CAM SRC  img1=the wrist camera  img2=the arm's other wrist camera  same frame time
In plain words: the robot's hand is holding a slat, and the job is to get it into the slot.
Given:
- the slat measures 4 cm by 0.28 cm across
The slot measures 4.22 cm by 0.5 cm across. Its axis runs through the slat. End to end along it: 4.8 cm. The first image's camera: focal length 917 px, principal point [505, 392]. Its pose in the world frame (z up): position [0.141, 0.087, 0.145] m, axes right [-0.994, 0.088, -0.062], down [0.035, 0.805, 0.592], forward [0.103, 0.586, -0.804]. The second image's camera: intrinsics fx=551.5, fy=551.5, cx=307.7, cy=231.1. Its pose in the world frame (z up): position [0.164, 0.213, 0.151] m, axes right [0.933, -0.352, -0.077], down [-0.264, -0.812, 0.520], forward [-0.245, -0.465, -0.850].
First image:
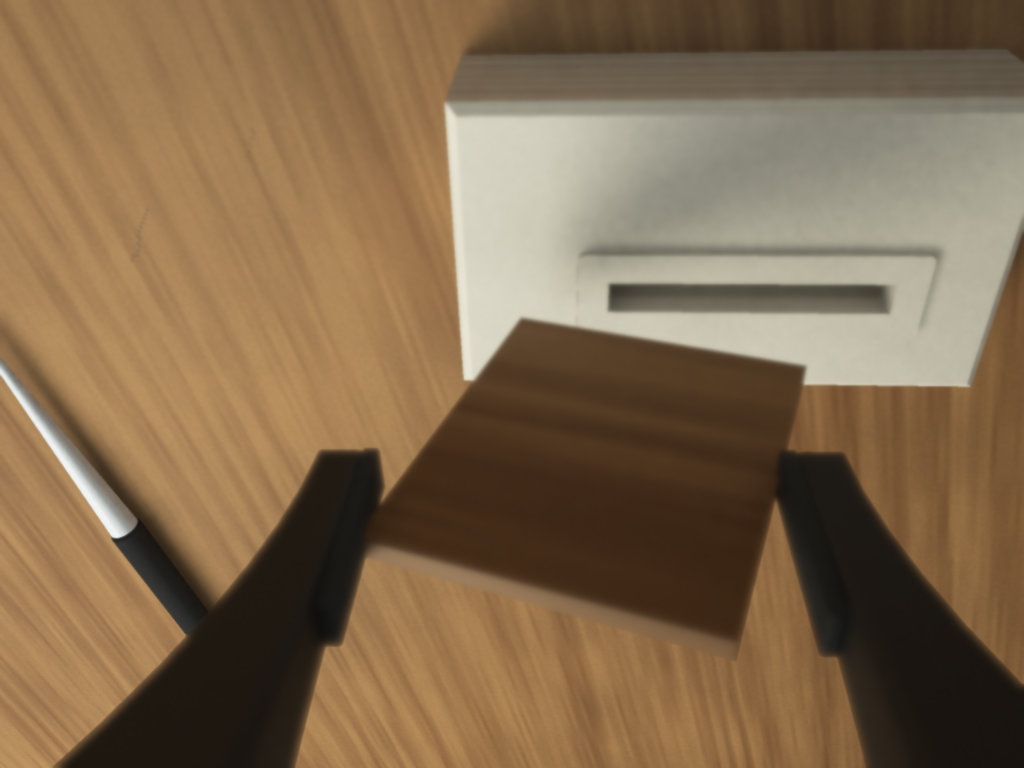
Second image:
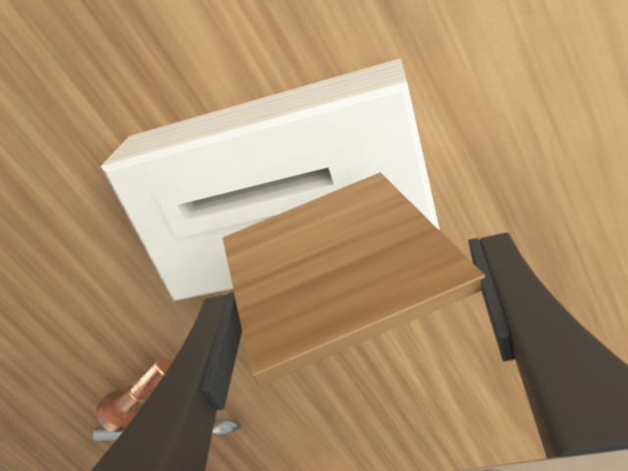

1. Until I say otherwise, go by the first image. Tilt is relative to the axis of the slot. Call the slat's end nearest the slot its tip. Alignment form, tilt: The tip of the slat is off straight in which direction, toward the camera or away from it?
The tip is off straight by 6° away from the camera.
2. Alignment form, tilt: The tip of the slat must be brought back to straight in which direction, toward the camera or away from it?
The tip must be brought back 6° toward the camera.
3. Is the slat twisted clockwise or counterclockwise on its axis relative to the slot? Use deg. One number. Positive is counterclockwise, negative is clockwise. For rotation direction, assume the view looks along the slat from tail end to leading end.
+1
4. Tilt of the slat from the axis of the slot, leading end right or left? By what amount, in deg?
Right, 18°
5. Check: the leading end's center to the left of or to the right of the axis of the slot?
Left
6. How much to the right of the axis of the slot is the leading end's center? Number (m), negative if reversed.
-0.0142
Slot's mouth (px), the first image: [749, 298]
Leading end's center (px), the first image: [656, 348]
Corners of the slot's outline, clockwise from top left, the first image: [608, 283], [897, 284], [890, 314], [607, 312]
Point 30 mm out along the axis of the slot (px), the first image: [786, 422]
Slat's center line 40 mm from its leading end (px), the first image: [560, 540]
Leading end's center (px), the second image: [303, 209]
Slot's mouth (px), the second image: [253, 194]
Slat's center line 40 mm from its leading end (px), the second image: [356, 302]
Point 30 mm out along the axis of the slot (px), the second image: [231, 259]
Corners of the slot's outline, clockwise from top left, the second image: [177, 204], [328, 166], [334, 184], [184, 220]
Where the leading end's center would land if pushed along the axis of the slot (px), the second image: [308, 182]
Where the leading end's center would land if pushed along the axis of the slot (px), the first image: [649, 296]
